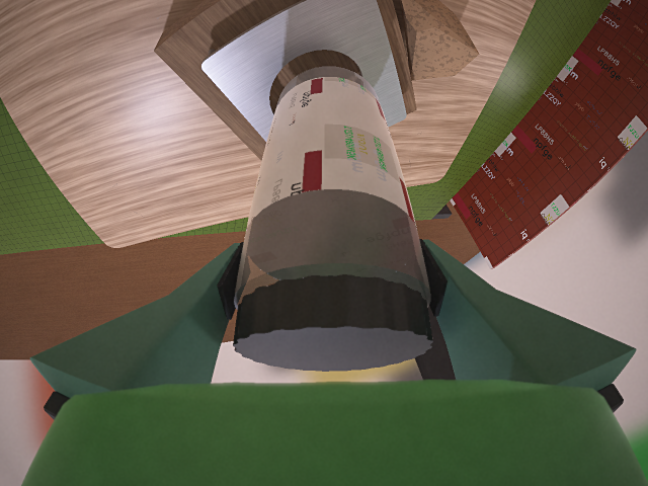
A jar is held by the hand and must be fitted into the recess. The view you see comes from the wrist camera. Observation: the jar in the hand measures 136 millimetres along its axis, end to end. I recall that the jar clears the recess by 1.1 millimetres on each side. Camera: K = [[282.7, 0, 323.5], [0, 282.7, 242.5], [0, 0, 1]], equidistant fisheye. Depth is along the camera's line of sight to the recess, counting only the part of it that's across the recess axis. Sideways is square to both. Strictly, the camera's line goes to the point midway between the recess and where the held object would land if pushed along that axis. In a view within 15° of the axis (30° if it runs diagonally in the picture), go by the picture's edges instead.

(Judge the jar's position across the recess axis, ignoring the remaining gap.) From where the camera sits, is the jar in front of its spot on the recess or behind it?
behind
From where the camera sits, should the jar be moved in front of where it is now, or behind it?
in front
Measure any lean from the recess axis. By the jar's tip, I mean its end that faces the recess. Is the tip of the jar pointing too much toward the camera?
No
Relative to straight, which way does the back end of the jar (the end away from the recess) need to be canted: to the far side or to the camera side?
Far side
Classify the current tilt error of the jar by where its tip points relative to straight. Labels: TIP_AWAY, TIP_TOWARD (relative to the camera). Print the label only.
TIP_AWAY
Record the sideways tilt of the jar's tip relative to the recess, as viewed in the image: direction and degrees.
Right, 14°
